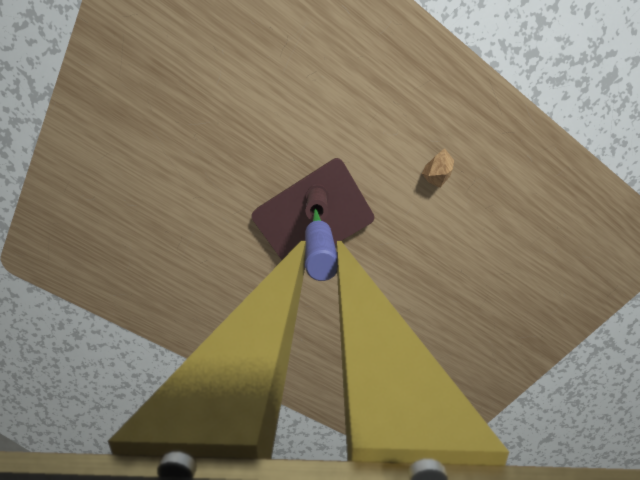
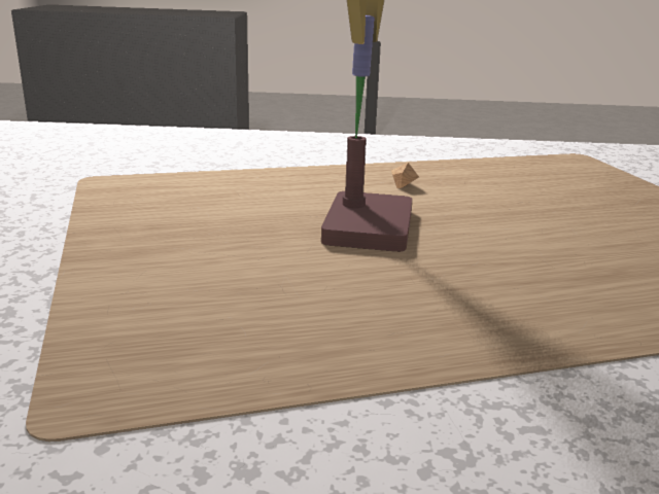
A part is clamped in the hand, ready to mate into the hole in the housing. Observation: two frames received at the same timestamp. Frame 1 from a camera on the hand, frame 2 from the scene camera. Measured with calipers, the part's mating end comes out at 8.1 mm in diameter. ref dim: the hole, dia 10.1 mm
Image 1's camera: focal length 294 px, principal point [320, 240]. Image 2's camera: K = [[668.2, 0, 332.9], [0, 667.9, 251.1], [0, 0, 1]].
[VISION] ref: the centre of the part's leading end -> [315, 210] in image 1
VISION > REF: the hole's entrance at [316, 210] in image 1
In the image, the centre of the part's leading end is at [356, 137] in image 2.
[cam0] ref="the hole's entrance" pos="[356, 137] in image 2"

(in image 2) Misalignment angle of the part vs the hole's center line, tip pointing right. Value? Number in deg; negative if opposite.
-2

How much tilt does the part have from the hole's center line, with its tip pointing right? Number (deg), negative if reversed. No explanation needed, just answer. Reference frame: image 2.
-2

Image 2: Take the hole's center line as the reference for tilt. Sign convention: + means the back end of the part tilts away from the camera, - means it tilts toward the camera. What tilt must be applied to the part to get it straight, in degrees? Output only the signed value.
-2

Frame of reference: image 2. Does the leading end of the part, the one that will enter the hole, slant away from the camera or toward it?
toward

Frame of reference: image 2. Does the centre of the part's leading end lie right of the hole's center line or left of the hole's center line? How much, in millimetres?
Left, 0.6 mm
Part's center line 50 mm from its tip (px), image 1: [318, 231]
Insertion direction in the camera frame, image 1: [0.00, -0.34, 0.94]
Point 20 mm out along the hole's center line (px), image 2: [358, 114]
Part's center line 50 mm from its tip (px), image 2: [360, 77]
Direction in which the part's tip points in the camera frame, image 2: [-0.06, 0.93, 0.37]
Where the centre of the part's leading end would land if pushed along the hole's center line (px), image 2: [356, 138]
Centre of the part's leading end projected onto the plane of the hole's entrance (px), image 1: [315, 210]
